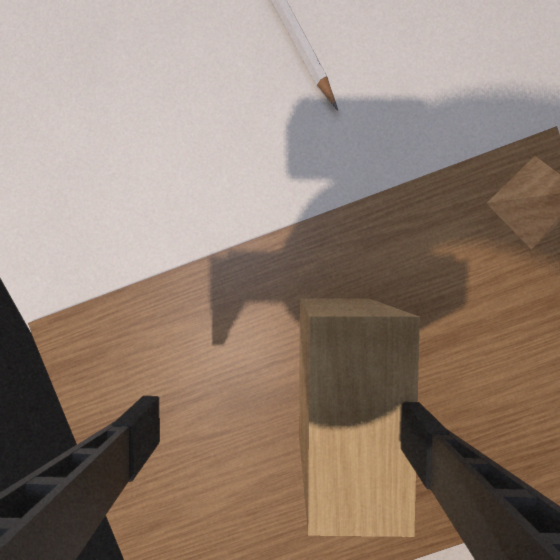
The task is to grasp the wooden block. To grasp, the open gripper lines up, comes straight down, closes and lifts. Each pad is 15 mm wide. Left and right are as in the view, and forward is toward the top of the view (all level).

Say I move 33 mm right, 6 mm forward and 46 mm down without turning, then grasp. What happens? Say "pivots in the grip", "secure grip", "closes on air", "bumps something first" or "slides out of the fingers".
secure grip

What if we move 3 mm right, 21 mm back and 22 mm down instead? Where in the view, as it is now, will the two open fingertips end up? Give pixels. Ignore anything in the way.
(191, 439) and (386, 444)

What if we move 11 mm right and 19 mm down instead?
(205, 395) and (407, 400)
